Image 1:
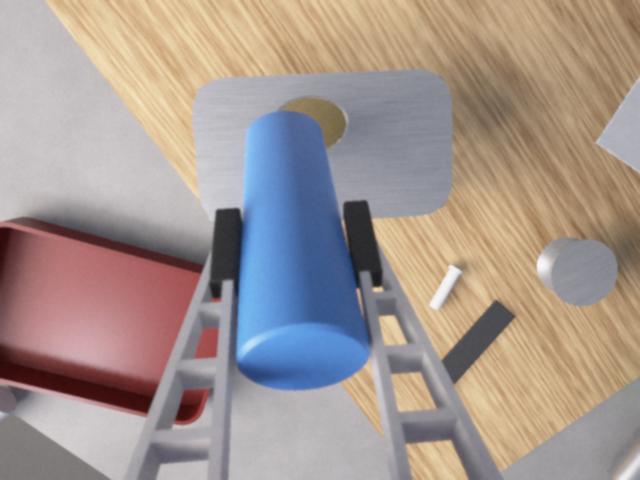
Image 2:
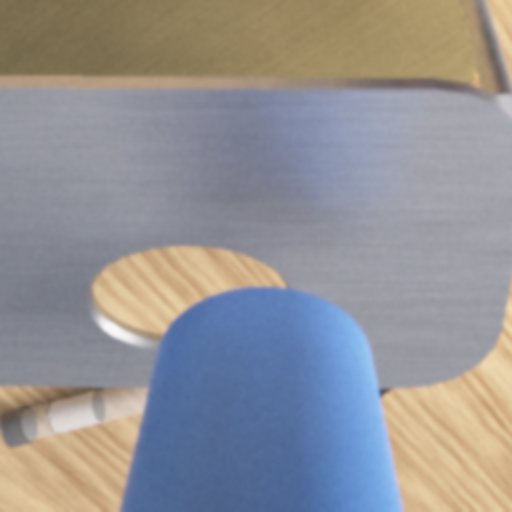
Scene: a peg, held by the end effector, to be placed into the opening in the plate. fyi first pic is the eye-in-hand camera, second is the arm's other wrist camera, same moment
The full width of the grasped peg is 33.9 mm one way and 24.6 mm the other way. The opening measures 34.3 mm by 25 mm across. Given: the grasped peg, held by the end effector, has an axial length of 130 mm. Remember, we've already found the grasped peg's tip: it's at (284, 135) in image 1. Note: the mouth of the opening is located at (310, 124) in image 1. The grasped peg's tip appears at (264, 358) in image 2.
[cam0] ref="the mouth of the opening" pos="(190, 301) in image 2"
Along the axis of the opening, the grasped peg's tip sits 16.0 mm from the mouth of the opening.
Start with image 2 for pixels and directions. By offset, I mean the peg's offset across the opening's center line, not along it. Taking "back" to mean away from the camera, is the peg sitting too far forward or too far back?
too far forward
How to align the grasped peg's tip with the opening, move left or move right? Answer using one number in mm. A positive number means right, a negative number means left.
-12.6
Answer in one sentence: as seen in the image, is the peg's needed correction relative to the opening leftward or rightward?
Its needed correction is leftward.
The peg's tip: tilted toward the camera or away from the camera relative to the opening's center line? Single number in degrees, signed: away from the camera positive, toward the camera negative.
+27
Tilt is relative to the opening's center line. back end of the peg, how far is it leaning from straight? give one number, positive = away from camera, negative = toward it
-27°
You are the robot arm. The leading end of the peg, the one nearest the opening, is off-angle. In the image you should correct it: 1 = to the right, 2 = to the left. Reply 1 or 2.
2
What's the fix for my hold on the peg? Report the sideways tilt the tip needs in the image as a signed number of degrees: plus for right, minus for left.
-2°
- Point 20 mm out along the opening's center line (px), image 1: (312, 122)
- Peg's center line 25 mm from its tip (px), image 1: (286, 162)
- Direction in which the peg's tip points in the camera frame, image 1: [-0.09, -0.59, 0.80]
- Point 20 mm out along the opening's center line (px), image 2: (183, 399)
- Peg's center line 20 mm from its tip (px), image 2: (263, 418)
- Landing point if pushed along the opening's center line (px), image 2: (263, 281)
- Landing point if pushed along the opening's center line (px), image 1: (284, 136)
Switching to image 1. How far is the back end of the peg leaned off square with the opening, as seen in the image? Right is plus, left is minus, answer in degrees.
2°
